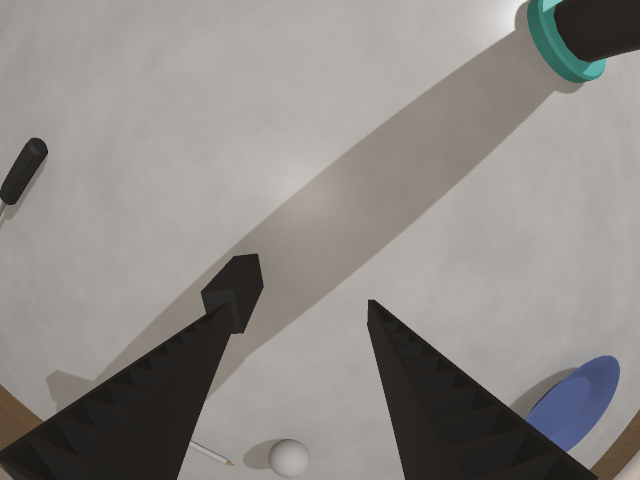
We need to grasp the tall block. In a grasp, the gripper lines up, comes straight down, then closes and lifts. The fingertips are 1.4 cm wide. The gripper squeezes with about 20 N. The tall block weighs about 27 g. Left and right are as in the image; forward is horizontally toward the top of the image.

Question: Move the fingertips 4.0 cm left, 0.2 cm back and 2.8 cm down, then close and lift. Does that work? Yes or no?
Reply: Yes
